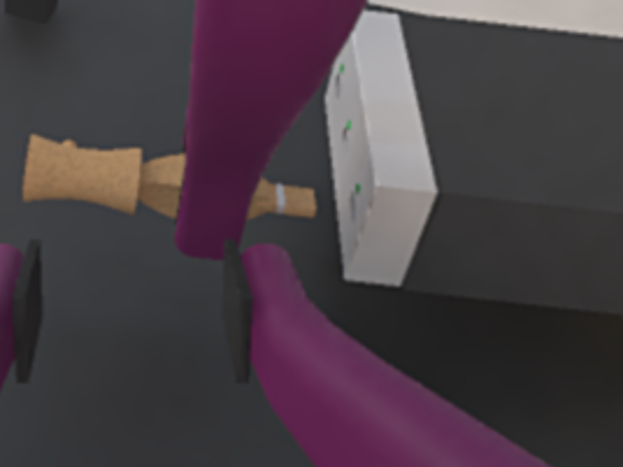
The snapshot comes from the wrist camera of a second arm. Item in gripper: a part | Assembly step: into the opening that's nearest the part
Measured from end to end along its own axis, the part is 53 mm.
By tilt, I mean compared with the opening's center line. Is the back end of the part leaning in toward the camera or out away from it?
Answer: toward

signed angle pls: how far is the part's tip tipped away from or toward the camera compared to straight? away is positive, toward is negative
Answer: +3°
